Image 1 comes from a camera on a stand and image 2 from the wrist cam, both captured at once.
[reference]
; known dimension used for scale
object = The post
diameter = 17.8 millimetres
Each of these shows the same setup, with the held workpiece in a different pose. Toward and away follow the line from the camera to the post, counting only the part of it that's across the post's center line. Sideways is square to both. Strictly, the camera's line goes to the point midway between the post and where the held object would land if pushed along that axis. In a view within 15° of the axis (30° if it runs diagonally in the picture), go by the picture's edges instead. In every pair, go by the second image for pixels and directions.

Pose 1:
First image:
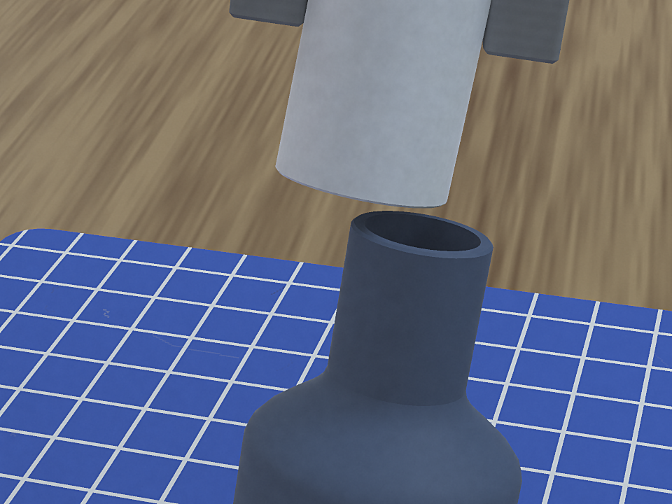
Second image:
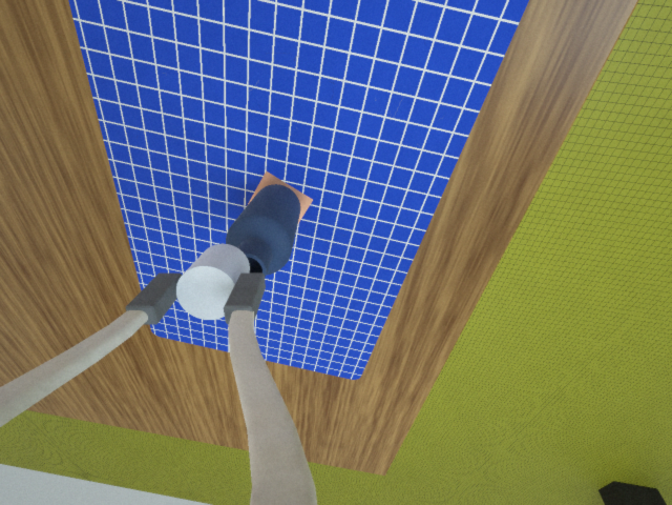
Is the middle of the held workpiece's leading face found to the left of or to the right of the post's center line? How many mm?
9 mm left

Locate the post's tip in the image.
[246, 271]

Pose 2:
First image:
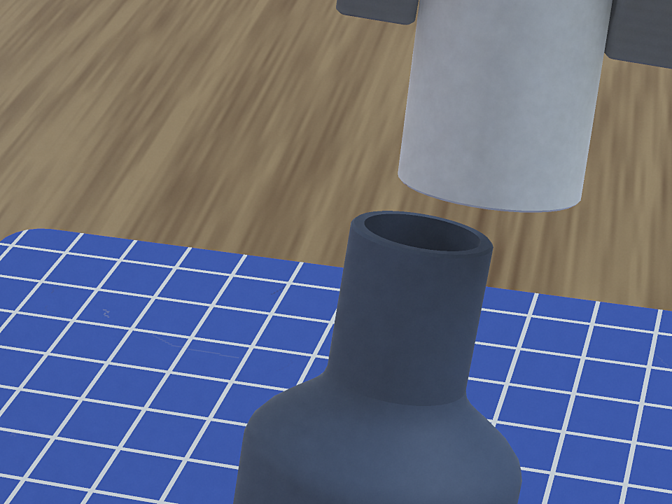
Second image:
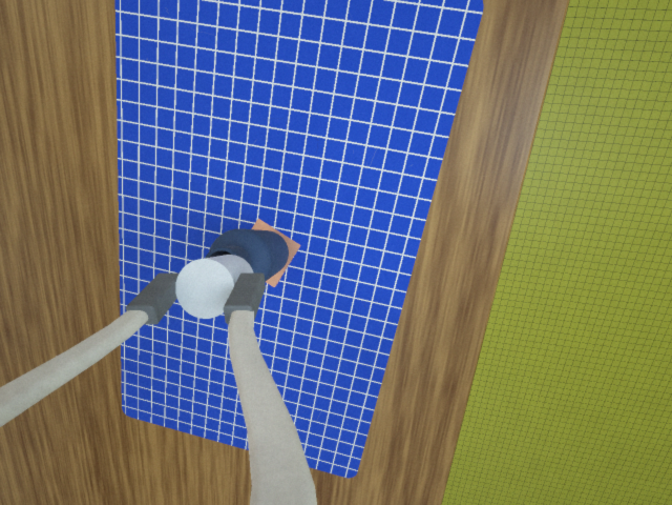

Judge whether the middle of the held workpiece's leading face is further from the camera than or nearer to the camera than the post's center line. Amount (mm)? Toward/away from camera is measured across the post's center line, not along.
5 mm nearer

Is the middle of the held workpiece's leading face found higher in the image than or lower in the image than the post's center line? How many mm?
7 mm lower

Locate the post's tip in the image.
[221, 266]

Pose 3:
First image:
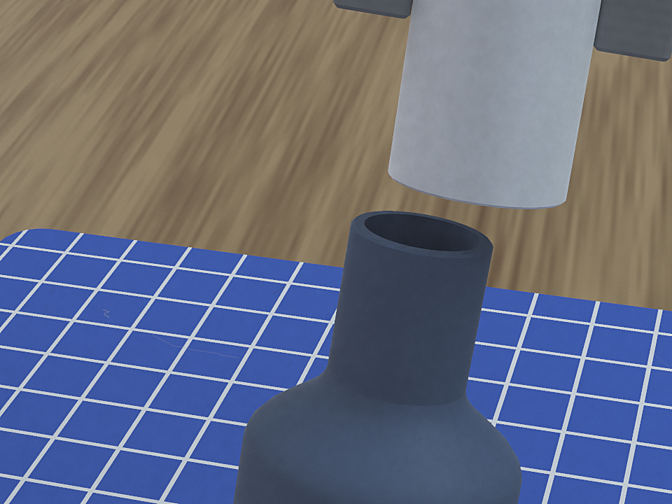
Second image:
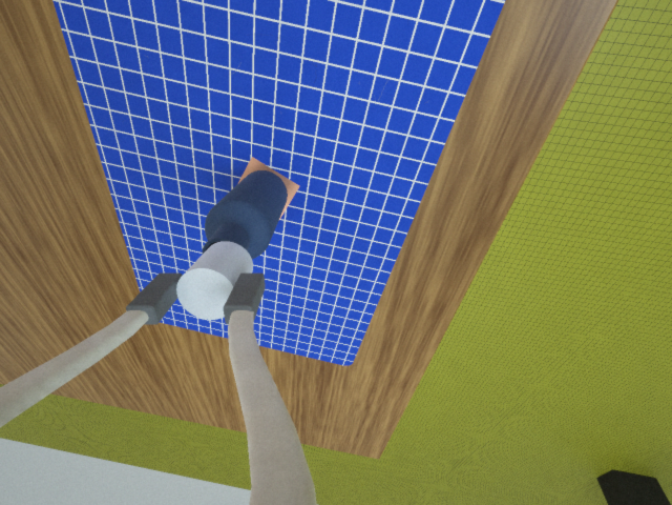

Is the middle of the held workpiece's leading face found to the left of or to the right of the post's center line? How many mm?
5 mm right

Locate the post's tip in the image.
[221, 256]

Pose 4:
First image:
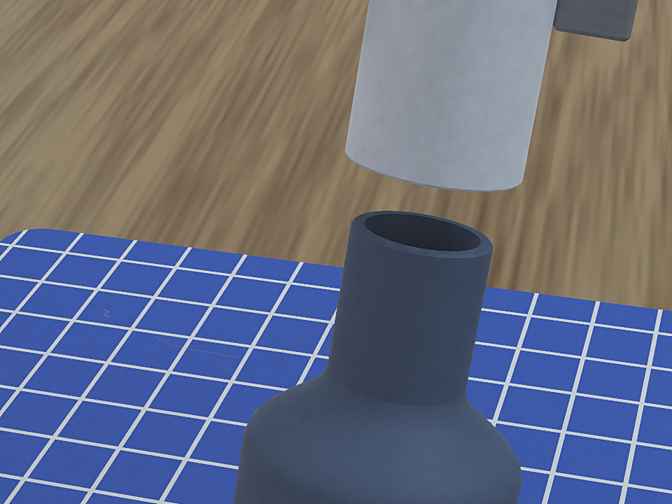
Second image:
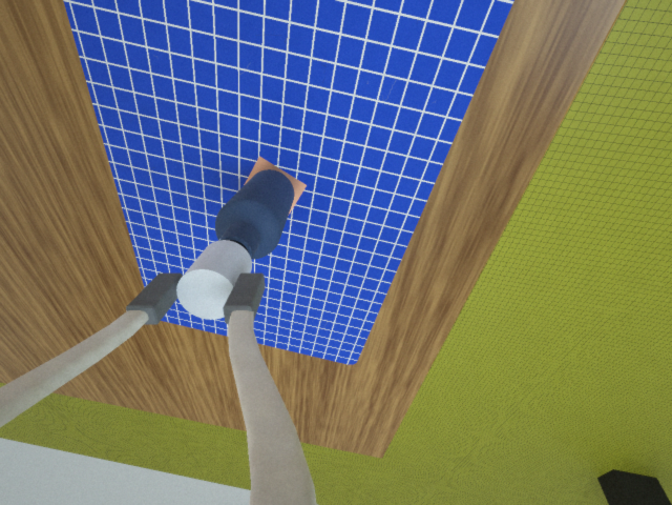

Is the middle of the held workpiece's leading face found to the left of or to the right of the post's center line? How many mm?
0 mm

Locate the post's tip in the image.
[233, 254]

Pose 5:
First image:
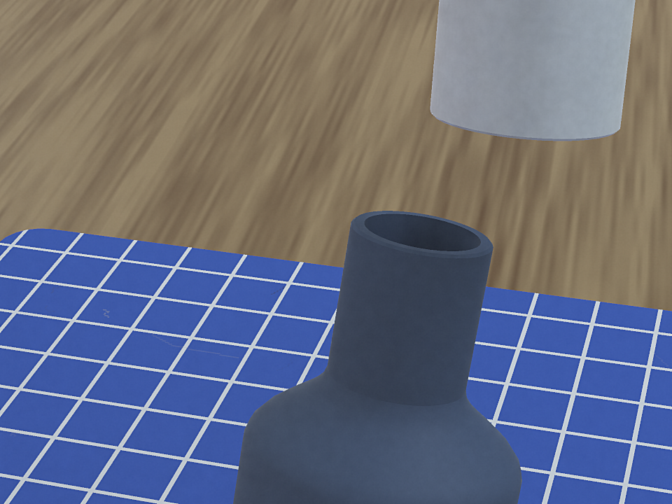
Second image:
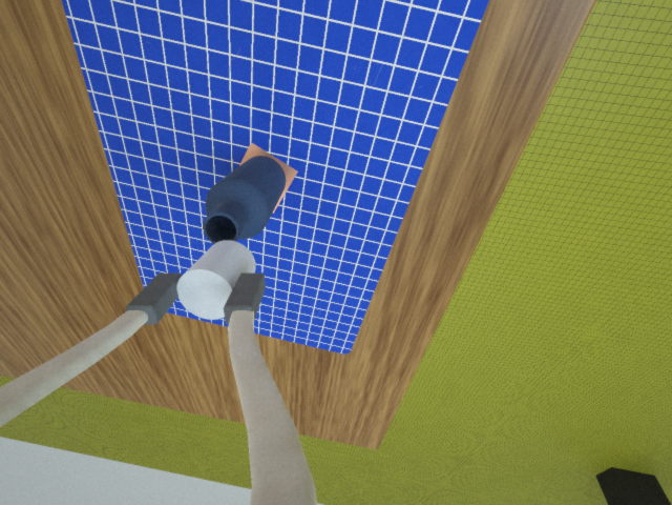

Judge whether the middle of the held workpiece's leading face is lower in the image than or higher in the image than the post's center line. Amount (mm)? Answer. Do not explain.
8 mm lower

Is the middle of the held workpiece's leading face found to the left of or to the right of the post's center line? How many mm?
9 mm right

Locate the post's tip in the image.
[221, 229]

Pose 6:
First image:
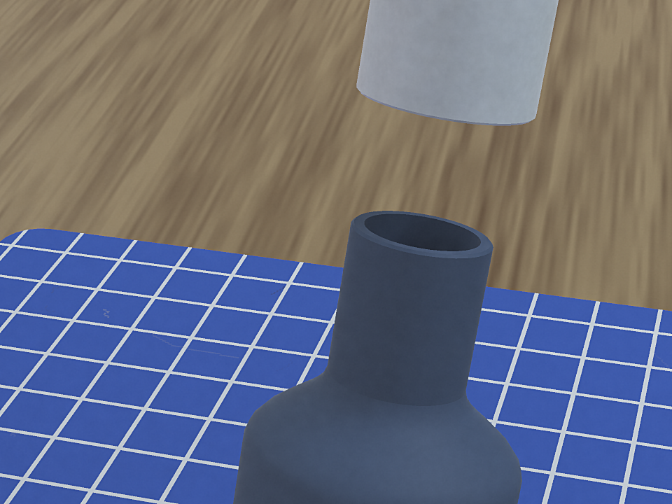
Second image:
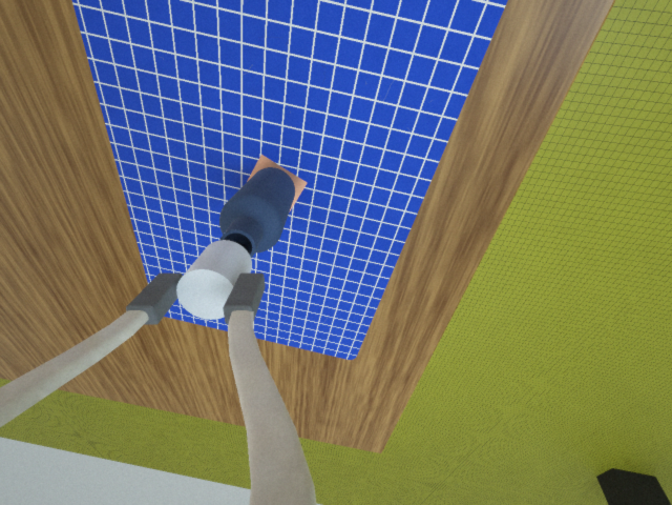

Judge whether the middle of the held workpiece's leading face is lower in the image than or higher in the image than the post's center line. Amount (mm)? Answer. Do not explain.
0 mm

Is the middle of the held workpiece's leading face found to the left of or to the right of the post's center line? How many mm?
0 mm

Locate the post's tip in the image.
[237, 246]
